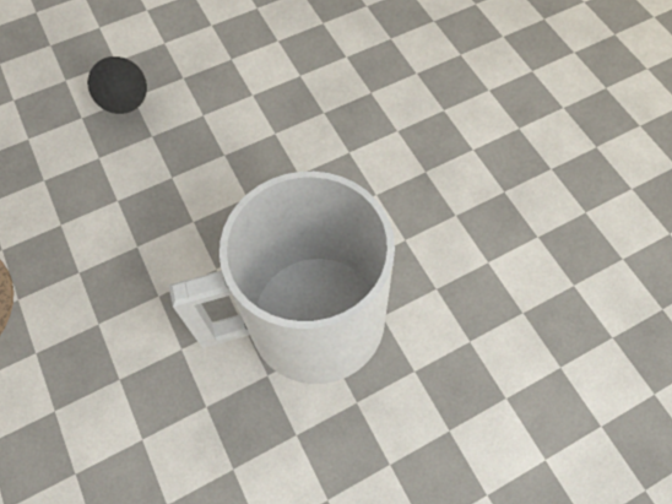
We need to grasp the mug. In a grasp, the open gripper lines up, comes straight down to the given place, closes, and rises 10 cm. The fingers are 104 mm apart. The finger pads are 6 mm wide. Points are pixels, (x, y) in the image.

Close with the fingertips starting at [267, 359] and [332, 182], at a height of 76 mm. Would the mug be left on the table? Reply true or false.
false
